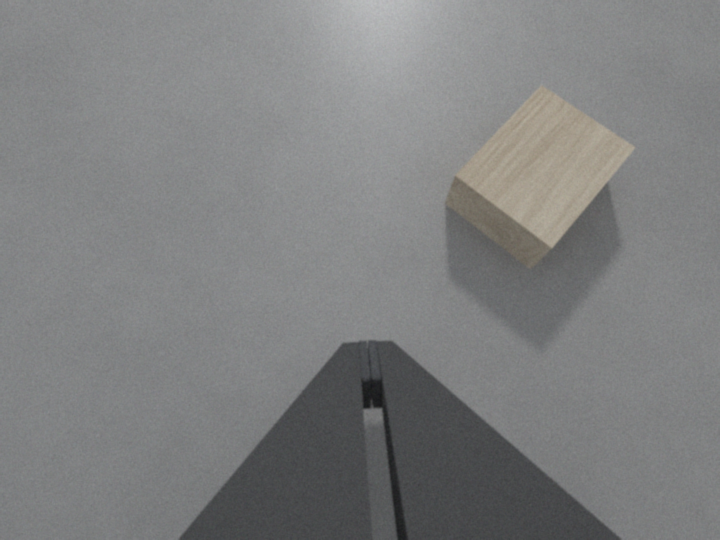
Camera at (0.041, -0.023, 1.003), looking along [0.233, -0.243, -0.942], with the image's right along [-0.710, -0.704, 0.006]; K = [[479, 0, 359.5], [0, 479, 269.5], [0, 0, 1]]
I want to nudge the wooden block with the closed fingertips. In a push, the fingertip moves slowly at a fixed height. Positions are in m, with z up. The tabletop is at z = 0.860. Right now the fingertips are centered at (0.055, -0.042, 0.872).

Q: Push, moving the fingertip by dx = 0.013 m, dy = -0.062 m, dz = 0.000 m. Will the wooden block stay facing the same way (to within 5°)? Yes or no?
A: No

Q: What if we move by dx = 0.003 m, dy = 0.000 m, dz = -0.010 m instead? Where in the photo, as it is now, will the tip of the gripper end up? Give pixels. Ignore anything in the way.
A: (360, 353)

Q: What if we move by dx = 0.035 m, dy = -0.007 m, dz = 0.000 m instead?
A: (298, 252)

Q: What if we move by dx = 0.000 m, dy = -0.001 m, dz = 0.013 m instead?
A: (372, 340)

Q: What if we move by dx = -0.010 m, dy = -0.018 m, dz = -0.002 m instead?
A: (438, 335)
